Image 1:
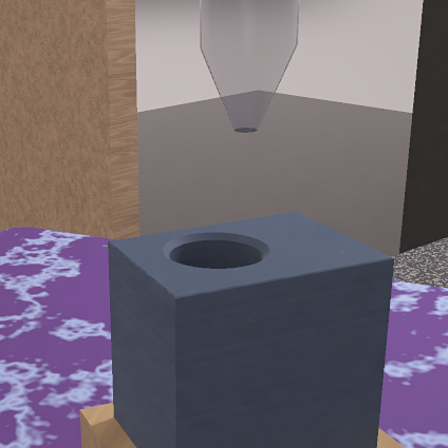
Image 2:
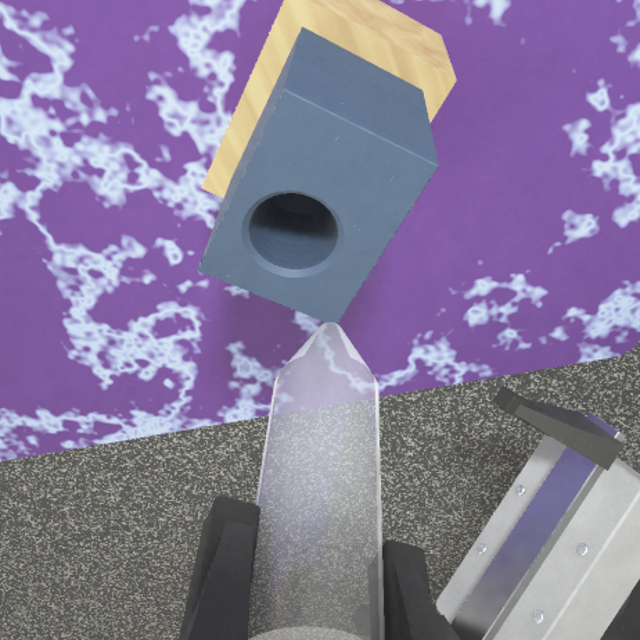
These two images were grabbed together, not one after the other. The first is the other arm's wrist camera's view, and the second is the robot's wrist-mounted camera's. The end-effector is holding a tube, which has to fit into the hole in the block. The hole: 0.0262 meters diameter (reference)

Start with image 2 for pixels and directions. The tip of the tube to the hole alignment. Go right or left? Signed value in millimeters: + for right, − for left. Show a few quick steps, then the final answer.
Tip at [330, 331], hole at [293, 235]
Gap along the axis ≈ 36.7 mm
Pushed straight in, it lands at [335, 251]
Its miss has a component of 44.0 px right
Scale that way ≈ 3.42 px/mm
Offset = 44.0 / 3.42 = 12.9 mm
=> -12.9
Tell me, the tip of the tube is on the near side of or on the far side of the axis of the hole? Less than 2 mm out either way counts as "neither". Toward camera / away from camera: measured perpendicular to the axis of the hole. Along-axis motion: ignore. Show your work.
Image 2: tip at [330, 331], hole at [293, 235]
Image 1: tip at [245, 130], hole at [215, 249]
Let g be the gap along the axis, d the offset away from image 2's camera, and s the offset to the right in image 2
s ≈ 12.9 mm
In image 2 it looks 21.9 mm out along the axis: 0.53 g + 0.85 d - 0.05 s = 21.9
In image 1 it looks 30.5 mm out along the axis: 0.94 g - 0.26 d - 0.23 s = 30.5
Solving: g = 36.6 mm, d = 3.7 mm
=> far side
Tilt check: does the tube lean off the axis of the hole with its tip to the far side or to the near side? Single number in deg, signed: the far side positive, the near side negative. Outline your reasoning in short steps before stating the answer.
If it were straight, the tube would be seen about 40° from end-on
It's seen about 40° from end-on
Its back end leans 40 - 40 = 0°
=> 0
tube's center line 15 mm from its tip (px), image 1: [247, 70]
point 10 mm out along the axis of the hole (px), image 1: [216, 216]
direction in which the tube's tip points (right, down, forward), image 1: [0.06, 0.94, 0.35]
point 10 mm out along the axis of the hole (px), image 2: [289, 254]
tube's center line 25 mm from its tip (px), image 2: [325, 404]
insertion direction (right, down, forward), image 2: [-0.01, -0.55, 0.84]
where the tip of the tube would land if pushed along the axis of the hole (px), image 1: [242, 264]
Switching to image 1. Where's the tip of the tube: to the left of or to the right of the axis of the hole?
right
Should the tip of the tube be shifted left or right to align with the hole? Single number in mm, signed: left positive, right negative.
7.3
